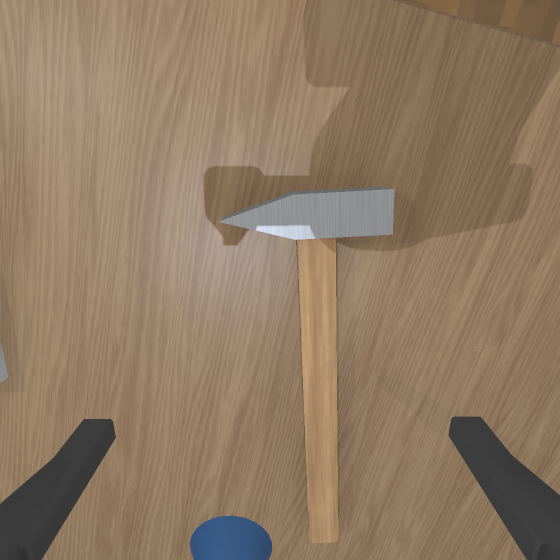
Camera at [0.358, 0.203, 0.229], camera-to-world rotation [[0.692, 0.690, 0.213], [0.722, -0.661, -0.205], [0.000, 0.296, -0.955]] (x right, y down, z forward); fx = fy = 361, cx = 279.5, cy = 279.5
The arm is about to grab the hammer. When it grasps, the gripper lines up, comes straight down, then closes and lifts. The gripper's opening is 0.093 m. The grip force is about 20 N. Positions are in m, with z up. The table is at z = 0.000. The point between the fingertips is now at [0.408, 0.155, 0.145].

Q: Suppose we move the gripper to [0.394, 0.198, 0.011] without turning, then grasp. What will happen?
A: A finger hits the hammer on the way in.

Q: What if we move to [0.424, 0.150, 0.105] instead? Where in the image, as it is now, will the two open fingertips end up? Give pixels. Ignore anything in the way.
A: [182, 391] and [417, 390]

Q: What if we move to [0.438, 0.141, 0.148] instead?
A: [160, 523] and [473, 522]

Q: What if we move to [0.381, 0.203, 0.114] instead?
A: [184, 222] and [478, 220]

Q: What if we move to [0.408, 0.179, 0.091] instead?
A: [209, 303] and [438, 301]

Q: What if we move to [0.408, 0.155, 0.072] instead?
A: [182, 322] and [379, 320]

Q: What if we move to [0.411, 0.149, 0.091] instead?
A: [165, 353] and [384, 352]

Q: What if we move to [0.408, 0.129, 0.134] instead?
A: [80, 450] and [367, 448]

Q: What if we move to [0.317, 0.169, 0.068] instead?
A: [44, 155] and [265, 153]
